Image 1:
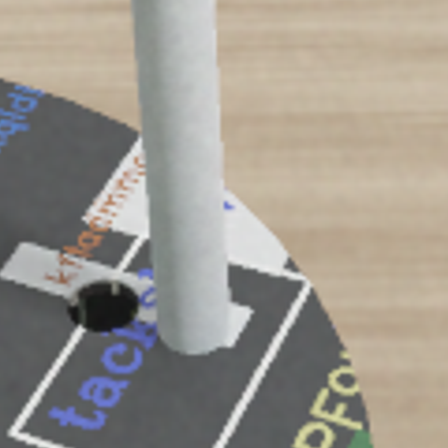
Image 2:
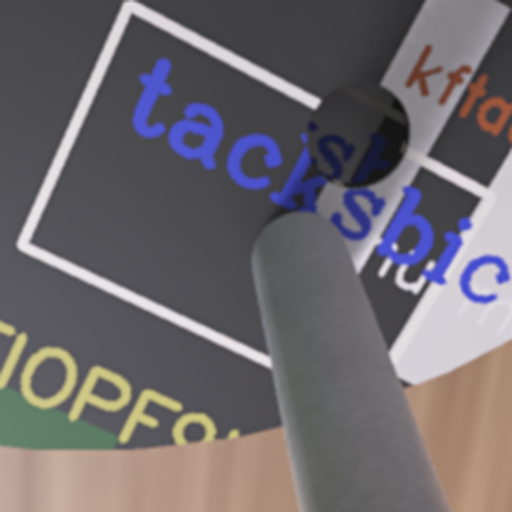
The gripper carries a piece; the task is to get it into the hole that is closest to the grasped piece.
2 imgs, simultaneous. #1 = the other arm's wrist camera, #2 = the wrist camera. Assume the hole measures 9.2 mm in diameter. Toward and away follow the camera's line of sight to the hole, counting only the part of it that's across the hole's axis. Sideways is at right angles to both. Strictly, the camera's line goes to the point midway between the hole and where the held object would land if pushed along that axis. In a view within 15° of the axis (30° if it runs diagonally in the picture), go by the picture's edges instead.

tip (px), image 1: [194, 327]
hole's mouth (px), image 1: [103, 305]
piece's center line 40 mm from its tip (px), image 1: [176, 69]
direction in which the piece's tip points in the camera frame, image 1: [0.12, 0.79, 0.60]
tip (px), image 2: [299, 259]
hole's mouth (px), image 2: [358, 136]
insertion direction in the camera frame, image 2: [-0.02, -0.52, 0.85]
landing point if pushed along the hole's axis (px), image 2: [299, 259]
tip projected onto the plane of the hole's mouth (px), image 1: [194, 328]

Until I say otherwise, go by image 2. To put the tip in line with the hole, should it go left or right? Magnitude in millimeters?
right, 9.0 mm

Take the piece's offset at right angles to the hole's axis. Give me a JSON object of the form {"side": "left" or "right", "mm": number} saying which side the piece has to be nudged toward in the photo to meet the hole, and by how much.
{"side": "right", "mm": 9.0}

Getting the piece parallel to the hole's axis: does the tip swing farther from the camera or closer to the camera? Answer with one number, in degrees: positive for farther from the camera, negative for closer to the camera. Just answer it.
0

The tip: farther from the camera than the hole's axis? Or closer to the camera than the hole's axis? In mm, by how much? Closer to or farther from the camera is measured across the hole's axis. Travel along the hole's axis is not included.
farther, 7.6 mm

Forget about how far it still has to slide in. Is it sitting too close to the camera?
No

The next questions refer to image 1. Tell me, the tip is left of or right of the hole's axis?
right
